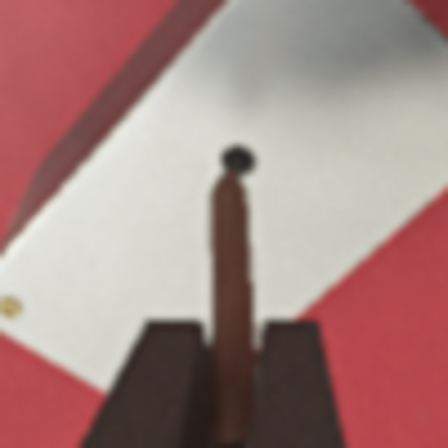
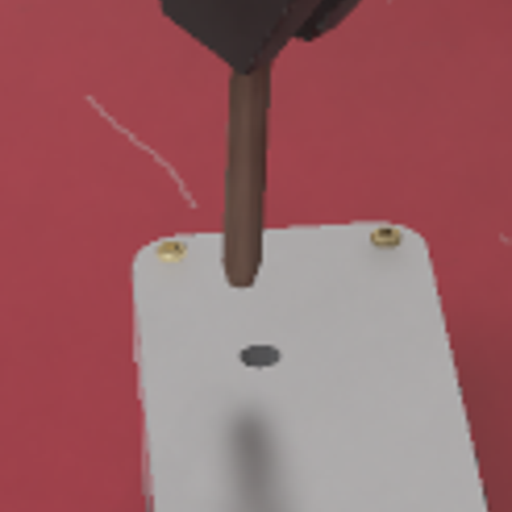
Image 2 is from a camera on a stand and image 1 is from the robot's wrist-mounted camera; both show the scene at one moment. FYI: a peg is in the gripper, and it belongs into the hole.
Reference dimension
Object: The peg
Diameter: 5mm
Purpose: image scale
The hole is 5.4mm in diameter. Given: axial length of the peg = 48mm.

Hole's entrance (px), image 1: (238, 160)
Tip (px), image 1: (228, 181)
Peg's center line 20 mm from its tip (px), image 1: (231, 275)
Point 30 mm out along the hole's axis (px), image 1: (215, 295)
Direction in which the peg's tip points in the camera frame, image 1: [-0.11, -0.63, 0.77]
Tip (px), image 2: (240, 282)
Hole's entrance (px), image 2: (260, 356)
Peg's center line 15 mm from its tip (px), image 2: (245, 173)
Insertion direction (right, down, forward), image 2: [0.03, 0.86, 0.51]
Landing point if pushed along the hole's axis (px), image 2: (243, 349)
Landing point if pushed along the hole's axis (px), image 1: (235, 143)
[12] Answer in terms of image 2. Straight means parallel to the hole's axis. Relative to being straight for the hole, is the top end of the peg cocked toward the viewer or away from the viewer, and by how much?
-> Away from the viewer, 4.5°
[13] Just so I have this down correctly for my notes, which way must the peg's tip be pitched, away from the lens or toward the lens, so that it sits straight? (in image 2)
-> Away
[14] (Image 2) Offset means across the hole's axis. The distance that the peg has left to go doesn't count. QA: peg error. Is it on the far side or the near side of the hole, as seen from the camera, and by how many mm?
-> Far side, 1.8 mm
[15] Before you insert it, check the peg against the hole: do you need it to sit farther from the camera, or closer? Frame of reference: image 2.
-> Closer
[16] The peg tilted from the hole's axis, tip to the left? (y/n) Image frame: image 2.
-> Yes
